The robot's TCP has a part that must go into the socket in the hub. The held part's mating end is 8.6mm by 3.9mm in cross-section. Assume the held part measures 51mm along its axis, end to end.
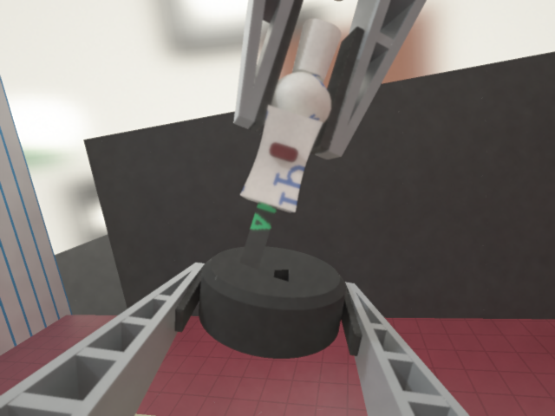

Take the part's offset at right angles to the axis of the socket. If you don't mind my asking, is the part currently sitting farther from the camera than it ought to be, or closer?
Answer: closer
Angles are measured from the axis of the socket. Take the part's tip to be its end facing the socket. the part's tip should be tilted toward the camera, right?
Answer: no
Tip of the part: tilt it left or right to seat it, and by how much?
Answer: Right by 10°
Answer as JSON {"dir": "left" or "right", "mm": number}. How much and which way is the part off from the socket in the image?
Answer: {"dir": "left", "mm": 8.1}
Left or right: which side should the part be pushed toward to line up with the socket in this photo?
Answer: right
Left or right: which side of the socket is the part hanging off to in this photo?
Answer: left
